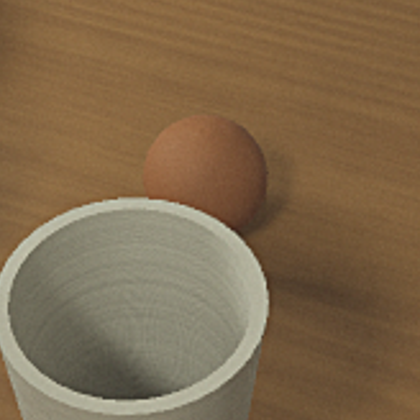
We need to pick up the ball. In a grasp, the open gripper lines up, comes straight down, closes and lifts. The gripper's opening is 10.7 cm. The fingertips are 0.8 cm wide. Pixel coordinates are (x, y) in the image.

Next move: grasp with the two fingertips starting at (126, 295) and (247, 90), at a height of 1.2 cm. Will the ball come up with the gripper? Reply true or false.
true
